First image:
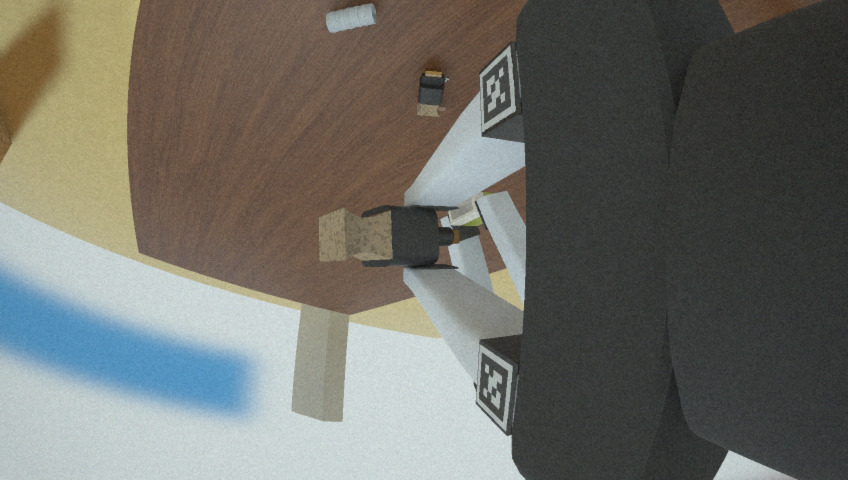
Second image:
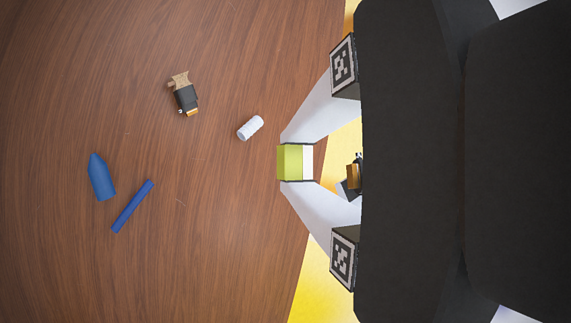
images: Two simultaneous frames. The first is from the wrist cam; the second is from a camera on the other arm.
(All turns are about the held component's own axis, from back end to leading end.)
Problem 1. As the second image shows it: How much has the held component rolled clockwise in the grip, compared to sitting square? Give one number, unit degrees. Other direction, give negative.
5
